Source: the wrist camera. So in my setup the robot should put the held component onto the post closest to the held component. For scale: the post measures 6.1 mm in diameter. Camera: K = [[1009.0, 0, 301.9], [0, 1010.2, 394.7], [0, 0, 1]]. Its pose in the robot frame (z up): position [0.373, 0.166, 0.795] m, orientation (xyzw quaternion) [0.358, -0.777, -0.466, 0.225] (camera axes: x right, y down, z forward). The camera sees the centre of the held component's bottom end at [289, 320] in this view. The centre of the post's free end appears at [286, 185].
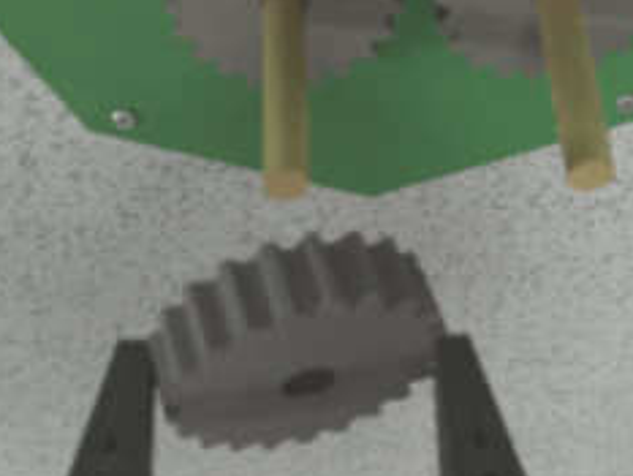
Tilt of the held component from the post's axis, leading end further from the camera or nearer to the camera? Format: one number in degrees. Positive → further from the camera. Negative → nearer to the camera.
-1
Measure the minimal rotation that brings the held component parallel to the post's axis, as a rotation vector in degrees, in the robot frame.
[-11, 10, 0]
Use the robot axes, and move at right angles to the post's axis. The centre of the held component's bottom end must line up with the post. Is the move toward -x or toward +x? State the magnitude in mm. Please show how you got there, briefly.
Move to the right ≈ -0.2 mm, along [-0.65, -0.76, 0.00]
Move further from the camera ≈ -2.4 mm, along [-0.76, 0.65, 0.00]
x: -0.2 × -0.65 + -2.4 × -0.76 = 2.0 mm
=> 2.0 mm +x
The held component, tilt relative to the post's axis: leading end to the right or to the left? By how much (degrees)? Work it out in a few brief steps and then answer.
Leading end at [289, 320]
10 mm back along its center line: [311, 390]
If it were straight, that would be at [289, 392]
The difference has a component of 21.5 px to the right
At about 8.39 px/mm, that's 21.5 / 8.39 = 2.6 mm
Its rear end leans asin(2.6 / 10) = 15° that way, so its leading end points to the left
=> 15° left
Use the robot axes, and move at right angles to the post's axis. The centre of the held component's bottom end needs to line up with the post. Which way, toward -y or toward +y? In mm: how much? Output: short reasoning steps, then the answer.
Move to the right ≈ -0.2 mm, along [-0.65, -0.76, 0.00]
Move further from the camera ≈ -2.4 mm, along [-0.76, 0.65, 0.00]
y: -0.2 × -0.76 + -2.4 × 0.65 = -1.4 mm
=> 1.4 mm -y
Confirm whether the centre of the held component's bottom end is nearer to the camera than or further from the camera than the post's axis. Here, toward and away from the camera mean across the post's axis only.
further
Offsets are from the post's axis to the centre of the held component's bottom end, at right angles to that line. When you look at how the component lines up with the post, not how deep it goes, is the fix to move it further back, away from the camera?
No
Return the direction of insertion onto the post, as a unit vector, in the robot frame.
[0.00, 0.00, -1.00]
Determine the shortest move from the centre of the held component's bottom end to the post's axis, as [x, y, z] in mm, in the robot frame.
[1.9, -1.4, 0.0]
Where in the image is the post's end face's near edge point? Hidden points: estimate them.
[286, 170]
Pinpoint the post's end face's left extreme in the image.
[263, 186]
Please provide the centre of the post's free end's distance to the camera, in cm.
13.4 cm
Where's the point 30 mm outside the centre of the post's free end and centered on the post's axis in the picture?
[288, 389]
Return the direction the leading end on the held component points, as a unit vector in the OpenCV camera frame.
[-0.27, -0.86, 0.43]
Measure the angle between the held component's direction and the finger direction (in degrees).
15
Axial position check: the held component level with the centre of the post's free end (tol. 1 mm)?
no
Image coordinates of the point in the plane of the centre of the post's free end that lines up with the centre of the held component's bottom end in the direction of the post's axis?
[287, 197]
